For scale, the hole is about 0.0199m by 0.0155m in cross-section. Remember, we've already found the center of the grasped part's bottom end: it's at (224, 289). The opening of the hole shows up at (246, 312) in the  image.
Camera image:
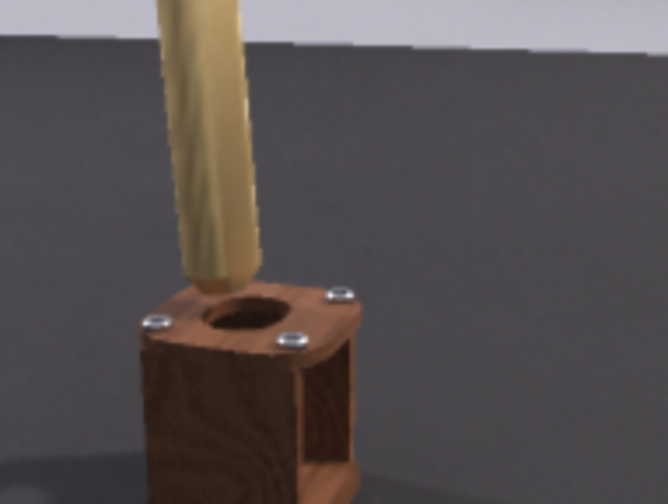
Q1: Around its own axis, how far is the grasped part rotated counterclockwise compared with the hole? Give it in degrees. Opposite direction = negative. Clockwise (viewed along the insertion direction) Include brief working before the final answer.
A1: Across its lower end, its midline runs from (206, 295) to (242, 283)
Matched to the hole, that would run from (214, 295) to (234, 282)
So it's rolled about 22° clockwise
=> -22

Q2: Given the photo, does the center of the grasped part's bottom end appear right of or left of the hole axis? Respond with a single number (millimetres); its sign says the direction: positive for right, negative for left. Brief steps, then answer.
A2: Lower end at (224, 289), hole at (246, 312)
Gap along the axis ≈ 4.2 mm
Pushed straight in, it lands at (225, 309)
Its miss has a component of 21.5 px left
Scale that way ≈ 5.27 px/mm
Offset = 21.5 / 5.27 = 4.1 mm
=> -4.1
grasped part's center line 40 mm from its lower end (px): (204, 74)
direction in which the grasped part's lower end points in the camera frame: [0.08, 0.96, 0.28]
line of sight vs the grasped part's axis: 75°
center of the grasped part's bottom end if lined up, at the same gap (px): (246, 292)
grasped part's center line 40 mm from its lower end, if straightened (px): (218, 75)
